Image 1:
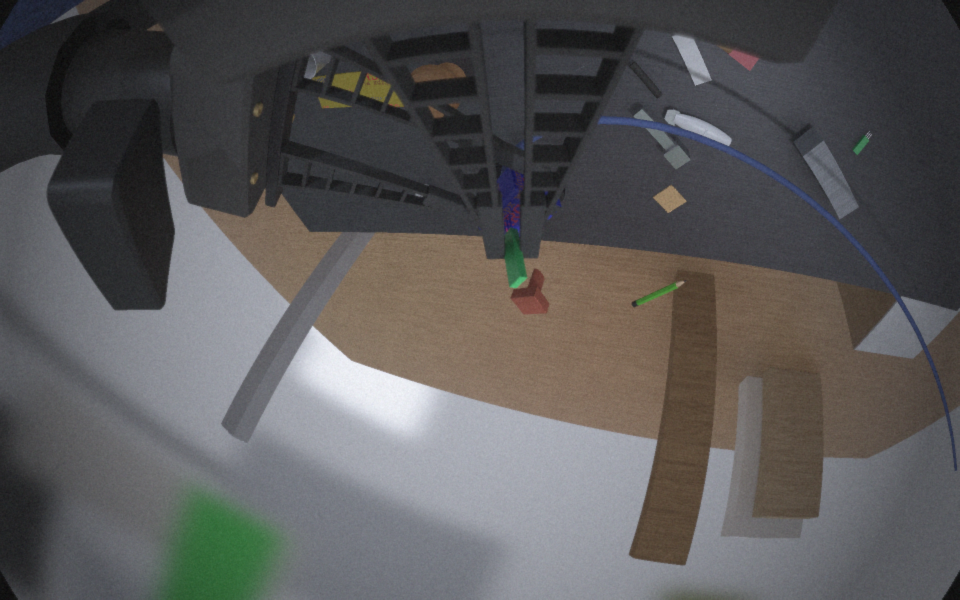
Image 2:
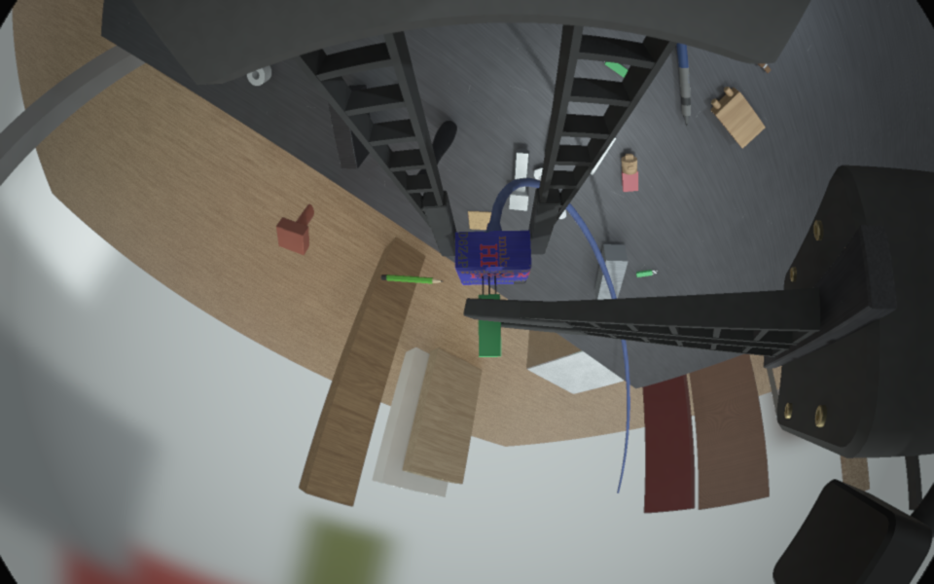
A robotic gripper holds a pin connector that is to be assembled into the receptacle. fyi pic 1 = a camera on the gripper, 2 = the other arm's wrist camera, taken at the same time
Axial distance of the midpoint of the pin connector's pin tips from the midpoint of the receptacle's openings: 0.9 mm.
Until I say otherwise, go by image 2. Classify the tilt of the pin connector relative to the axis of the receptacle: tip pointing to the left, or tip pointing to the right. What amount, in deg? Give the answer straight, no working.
0°

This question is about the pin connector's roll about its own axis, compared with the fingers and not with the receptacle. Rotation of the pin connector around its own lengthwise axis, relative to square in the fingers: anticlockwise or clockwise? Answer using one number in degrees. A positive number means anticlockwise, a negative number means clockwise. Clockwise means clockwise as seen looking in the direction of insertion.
-29

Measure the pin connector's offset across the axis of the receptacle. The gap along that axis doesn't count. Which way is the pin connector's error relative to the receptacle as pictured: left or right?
Left

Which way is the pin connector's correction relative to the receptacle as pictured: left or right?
Right

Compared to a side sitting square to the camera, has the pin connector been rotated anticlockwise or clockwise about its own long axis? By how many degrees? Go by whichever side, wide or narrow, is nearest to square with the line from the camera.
Can't tell exactly from this view: somewhere between 22° clockwise and 11° anticlockwise. A closer look or another angle would help.

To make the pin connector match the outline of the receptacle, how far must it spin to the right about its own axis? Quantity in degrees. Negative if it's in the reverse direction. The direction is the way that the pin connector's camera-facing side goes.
6
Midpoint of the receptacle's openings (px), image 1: (509, 215)
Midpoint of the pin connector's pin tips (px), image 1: (506, 219)
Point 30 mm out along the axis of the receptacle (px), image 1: (519, 272)
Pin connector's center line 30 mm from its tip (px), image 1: (517, 277)
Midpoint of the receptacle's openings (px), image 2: (495, 273)
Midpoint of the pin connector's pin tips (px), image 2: (489, 276)
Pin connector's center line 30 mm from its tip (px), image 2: (490, 350)
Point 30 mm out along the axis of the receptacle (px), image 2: (496, 348)
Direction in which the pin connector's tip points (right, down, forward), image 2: [0.00, -0.98, 0.19]
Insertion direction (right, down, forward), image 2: [0.00, -0.98, 0.21]
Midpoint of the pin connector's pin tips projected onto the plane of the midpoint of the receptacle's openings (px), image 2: (489, 273)
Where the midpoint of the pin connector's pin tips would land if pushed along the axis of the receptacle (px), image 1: (506, 218)

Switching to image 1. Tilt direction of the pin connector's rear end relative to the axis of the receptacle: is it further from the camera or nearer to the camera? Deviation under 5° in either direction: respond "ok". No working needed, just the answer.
ok
